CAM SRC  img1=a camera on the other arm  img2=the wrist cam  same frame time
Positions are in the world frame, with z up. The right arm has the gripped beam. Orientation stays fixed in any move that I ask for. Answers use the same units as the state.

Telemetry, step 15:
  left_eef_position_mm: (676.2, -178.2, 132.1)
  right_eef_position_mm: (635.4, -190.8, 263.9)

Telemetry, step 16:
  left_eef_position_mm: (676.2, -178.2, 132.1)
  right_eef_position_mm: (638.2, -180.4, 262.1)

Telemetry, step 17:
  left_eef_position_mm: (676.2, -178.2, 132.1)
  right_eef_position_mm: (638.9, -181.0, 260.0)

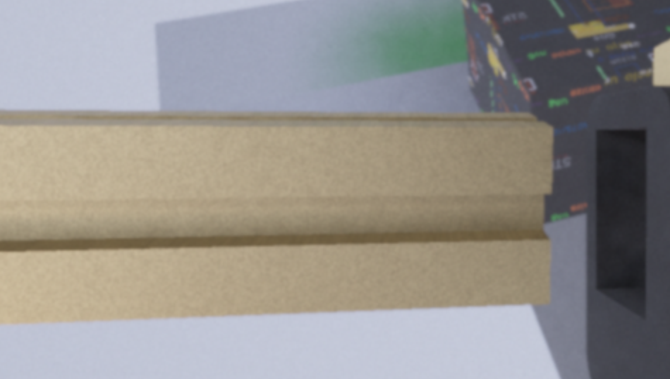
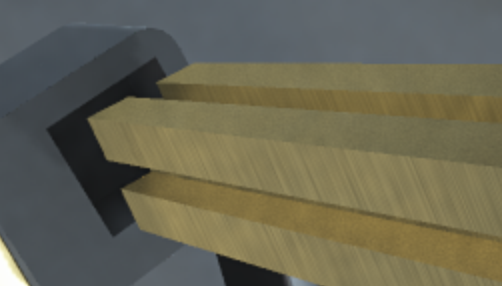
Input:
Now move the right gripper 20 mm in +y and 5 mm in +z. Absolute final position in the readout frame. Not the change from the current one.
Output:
(638.9, -161.0, 265.0)
